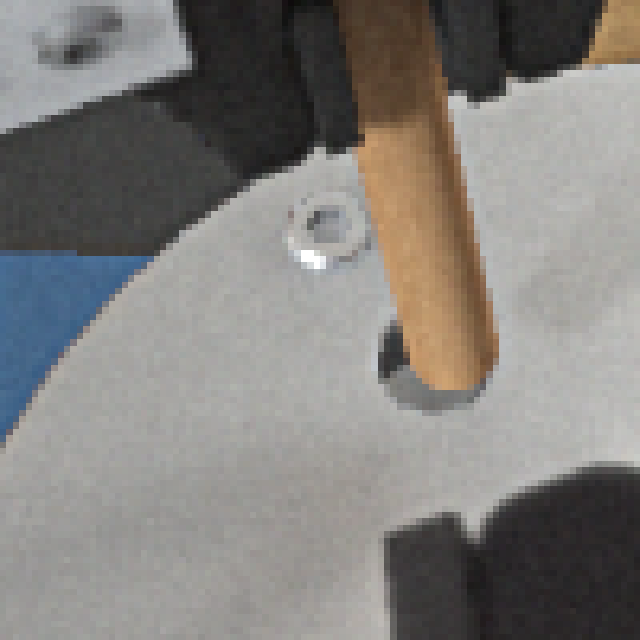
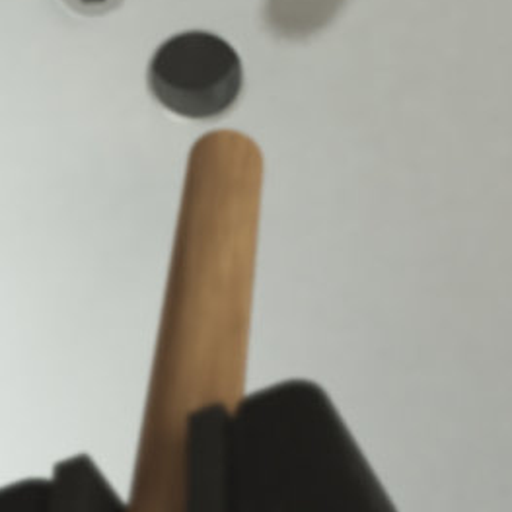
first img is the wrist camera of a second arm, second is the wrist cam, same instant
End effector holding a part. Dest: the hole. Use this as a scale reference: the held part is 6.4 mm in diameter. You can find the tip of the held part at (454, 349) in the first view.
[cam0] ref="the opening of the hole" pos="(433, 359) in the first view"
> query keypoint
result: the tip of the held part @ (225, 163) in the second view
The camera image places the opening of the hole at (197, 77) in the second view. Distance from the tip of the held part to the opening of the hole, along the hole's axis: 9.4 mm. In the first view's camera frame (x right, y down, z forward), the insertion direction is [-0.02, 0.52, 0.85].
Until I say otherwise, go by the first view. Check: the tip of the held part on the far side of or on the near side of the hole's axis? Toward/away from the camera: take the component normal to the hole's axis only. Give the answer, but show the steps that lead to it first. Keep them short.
The first view: tip at (454, 349), hole at (433, 359)
The second view: tip at (225, 163), hole at (197, 77)
Let g be the gap along the axis, d the offset away from the first view's camera, and s the offset to the right in the first view
s ≈ 1.5 mm
In the first view it looks 0.8 mm out along the axis: 0.48 g + 0.88 d - 0.01 s = 0.8
In the second view it looks 7.4 mm out along the axis: 0.36 g - 0.93 d + 0.07 s = 7.4
Solving: g = 9.4 mm, d = -4.2 mm
So: Near side

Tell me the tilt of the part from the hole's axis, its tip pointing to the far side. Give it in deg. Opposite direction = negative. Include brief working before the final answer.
Tip at (454, 349)
30 mm back along its center line: (402, 134)
If it were straight, that would be at (467, 117)
The difference has a component of 17.3 px to the near side
At about 13.48 px/mm, that's 17.3 / 13.48 = 1.3 mm
Its rear end leans asin(1.3 / 30) = 2° that way, so its tip points to the far side
So: 2

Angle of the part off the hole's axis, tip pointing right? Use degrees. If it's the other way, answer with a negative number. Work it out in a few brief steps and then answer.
Tip at (454, 349)
30 mm back along its center line: (402, 134)
If it were straight, that would be at (467, 117)
The difference has a component of 63.4 px left
At about 16.0 px/mm, that's 63.4 / 16.0 = 4.0 mm
Its rear end leans asin(4.0 / 30) = 8° that way, so its tip points right
So: 8

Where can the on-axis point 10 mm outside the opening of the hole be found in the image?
(436, 291)

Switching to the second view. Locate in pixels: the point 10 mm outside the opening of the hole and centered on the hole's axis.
(204, 120)

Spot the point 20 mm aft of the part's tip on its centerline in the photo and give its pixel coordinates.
(209, 284)

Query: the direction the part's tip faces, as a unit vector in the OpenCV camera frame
[-0.02, -0.46, 0.89]

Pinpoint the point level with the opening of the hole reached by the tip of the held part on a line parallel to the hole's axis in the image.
(218, 121)

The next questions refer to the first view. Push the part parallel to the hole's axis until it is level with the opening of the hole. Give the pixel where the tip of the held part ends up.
(450, 412)
